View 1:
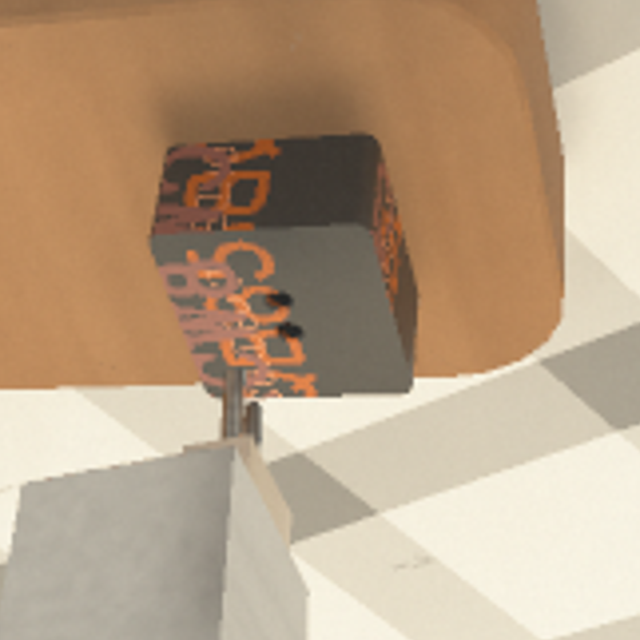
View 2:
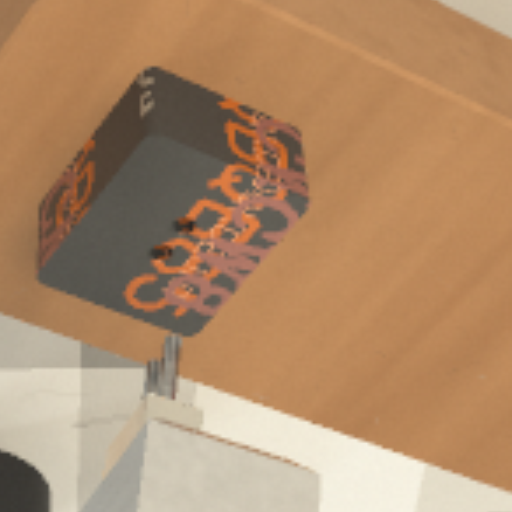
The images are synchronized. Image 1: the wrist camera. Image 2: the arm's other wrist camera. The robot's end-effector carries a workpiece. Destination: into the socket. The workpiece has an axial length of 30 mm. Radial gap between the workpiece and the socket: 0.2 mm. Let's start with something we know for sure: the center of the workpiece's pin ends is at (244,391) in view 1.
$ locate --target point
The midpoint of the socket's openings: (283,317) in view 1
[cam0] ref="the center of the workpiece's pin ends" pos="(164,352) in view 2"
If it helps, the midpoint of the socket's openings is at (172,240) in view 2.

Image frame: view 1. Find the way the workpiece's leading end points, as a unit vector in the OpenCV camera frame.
[0.11, -0.62, 0.78]
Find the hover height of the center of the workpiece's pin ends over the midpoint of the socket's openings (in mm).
8.9
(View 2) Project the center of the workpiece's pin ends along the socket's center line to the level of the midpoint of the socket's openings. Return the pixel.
(161,271)
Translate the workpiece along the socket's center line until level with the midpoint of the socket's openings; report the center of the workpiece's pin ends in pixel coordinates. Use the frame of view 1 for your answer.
(259,286)
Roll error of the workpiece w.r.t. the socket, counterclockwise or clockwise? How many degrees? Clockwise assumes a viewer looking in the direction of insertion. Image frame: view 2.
7.1° counterclockwise
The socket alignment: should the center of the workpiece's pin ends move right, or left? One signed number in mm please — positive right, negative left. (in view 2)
1.1
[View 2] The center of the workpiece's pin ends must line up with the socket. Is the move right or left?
Right
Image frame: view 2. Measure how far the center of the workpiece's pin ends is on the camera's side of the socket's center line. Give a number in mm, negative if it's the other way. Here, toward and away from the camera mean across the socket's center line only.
-3.5
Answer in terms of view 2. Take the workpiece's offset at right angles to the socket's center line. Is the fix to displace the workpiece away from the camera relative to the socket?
No
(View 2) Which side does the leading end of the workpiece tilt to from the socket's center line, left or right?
Right
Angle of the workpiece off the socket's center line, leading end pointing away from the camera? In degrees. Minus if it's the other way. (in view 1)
6.7
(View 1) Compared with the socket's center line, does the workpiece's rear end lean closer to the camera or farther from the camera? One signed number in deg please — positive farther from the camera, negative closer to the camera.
-6.7
